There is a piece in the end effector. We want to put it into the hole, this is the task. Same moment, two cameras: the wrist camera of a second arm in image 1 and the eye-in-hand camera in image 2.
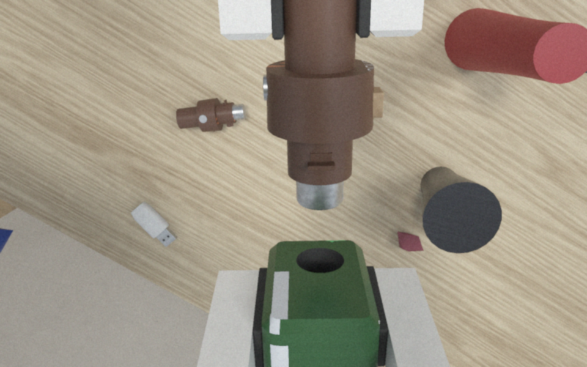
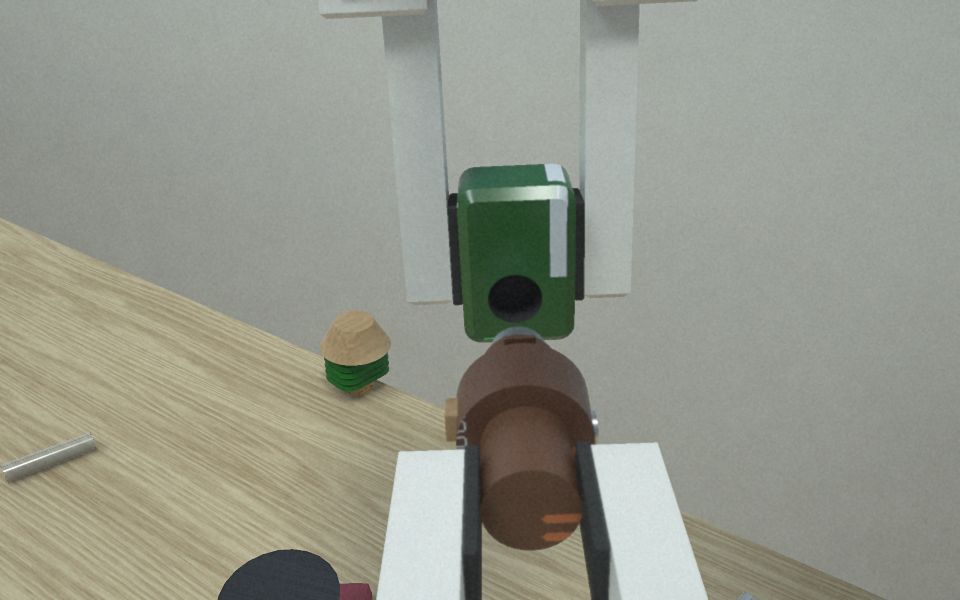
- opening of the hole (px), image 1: x=320, y=259
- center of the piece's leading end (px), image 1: x=319, y=199
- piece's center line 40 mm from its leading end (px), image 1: x=319, y=26
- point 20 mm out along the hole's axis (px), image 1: x=320, y=184
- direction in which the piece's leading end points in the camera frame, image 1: [0.02, 0.91, 0.42]
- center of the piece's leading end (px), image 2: x=517, y=350
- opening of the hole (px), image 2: x=515, y=299
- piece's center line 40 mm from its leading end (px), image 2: x=528, y=476
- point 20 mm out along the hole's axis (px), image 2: x=519, y=348
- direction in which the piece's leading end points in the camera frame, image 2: [0.00, -0.43, 0.90]
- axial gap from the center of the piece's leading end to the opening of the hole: 14 mm
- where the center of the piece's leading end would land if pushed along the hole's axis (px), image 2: x=515, y=315
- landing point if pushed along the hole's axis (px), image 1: x=319, y=251

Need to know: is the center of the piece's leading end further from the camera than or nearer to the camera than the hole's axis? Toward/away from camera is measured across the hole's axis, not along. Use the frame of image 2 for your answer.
further

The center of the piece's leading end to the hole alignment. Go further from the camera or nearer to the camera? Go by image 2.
nearer

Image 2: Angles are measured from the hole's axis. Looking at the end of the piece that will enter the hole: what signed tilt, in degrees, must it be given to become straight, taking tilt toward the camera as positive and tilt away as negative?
2°

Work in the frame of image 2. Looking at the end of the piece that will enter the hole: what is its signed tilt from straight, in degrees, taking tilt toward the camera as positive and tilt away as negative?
-2°
